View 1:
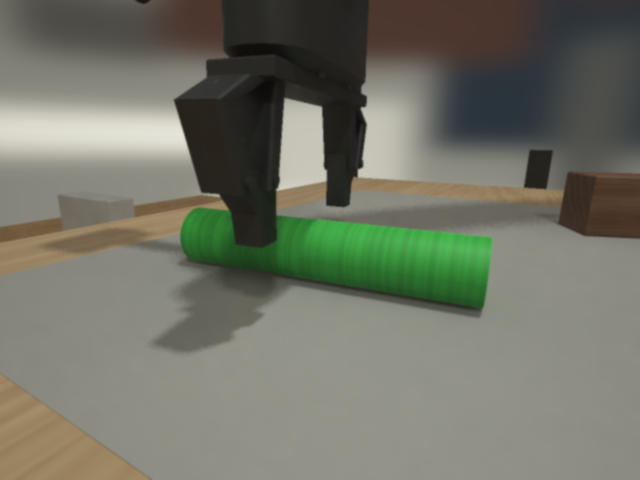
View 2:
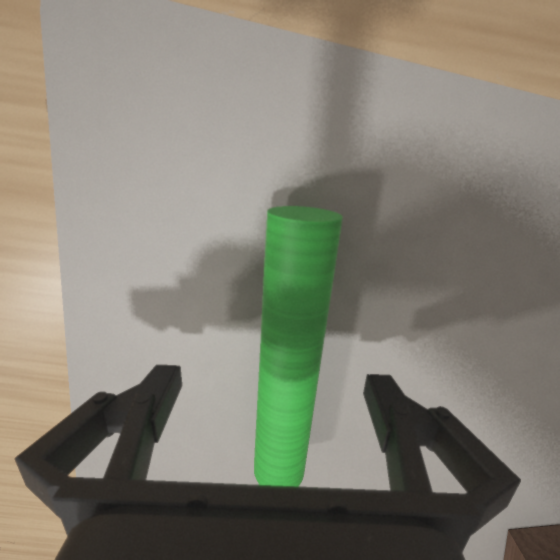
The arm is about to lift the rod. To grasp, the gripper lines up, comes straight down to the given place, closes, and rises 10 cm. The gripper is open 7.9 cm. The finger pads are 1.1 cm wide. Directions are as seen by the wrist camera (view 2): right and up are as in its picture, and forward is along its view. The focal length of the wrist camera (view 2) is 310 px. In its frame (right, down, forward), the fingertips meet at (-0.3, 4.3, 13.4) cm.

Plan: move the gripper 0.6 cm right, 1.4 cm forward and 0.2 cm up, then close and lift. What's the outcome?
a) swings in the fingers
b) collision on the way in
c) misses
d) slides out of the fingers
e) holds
e
